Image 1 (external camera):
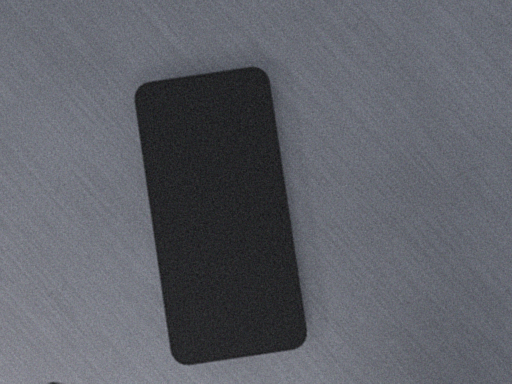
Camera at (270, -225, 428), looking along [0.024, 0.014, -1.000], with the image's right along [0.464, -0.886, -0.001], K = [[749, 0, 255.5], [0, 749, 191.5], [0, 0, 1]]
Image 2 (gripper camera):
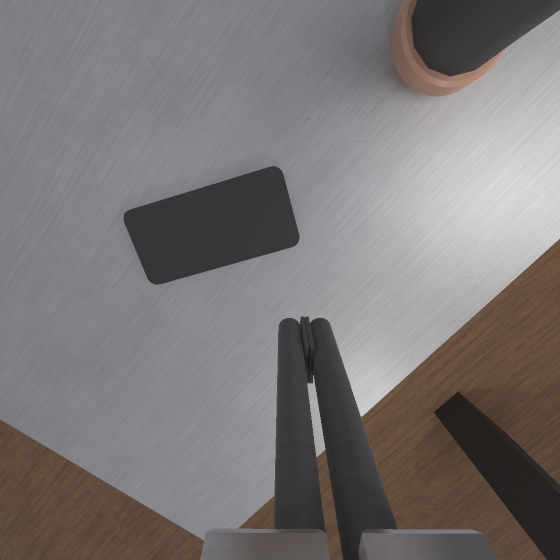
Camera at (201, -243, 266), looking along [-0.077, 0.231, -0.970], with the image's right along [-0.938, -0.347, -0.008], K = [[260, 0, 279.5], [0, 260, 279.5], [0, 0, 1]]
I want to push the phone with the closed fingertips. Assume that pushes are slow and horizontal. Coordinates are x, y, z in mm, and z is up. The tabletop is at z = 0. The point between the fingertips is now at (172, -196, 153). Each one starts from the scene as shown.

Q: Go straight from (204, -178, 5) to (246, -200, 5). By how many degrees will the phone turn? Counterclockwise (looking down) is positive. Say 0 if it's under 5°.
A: 0

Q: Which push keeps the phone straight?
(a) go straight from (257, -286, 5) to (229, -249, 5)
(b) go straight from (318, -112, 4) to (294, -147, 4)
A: (b)

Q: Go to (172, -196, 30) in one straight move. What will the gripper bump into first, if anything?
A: Nothing
